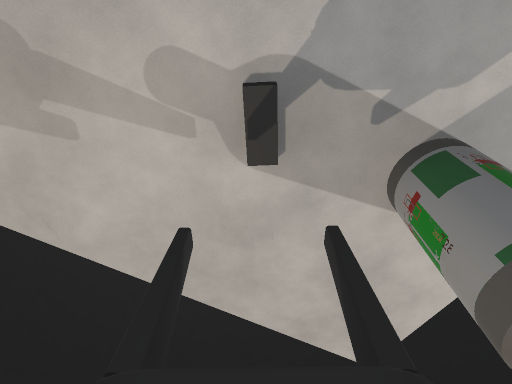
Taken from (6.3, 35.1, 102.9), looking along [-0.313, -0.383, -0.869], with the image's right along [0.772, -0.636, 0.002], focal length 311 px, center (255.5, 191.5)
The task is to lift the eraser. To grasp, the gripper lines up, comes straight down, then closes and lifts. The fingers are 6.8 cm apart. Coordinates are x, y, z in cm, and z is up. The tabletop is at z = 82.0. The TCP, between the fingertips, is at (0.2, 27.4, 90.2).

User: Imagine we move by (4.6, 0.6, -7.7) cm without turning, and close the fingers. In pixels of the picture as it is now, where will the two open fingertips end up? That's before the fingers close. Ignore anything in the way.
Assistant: (254, 125) and (355, 123)

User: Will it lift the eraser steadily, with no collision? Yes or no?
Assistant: No
